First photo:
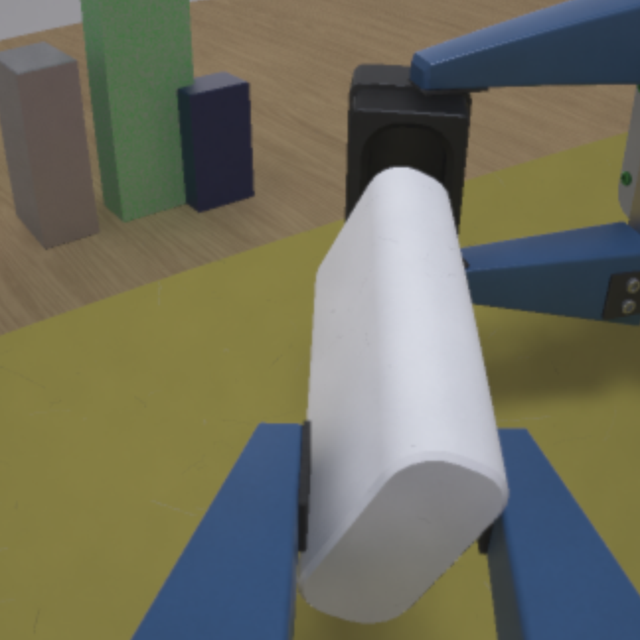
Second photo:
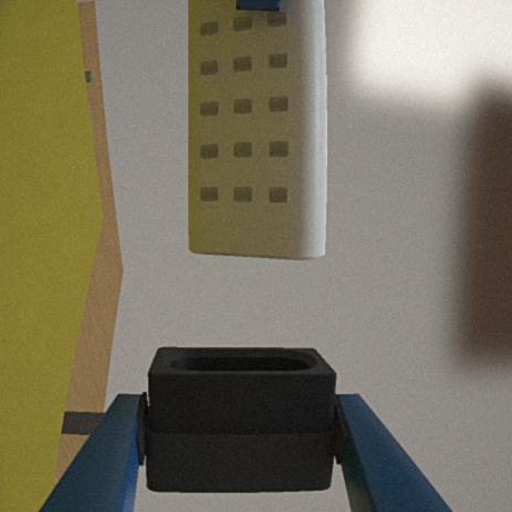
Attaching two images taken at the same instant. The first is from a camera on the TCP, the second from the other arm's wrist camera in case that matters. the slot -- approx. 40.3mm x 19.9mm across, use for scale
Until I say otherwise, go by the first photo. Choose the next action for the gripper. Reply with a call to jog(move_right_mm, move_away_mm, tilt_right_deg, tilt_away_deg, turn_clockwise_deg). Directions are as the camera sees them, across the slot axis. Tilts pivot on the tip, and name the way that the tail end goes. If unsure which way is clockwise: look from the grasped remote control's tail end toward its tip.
jog(5.4, 4.3, -4, 0, -26)
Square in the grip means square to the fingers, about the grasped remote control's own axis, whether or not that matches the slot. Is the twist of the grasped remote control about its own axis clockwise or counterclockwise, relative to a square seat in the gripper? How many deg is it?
clockwise, 26 degrees
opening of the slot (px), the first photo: (404, 202)
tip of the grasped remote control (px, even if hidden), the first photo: (381, 241)
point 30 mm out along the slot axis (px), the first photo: (403, 259)
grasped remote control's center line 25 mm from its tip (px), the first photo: (384, 302)
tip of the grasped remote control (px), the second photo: (255, 253)
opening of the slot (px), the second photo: (240, 359)
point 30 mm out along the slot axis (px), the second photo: (242, 254)
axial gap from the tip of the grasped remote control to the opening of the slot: 29.9 mm
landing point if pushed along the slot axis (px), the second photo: (253, 354)
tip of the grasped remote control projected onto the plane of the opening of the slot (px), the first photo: (384, 186)
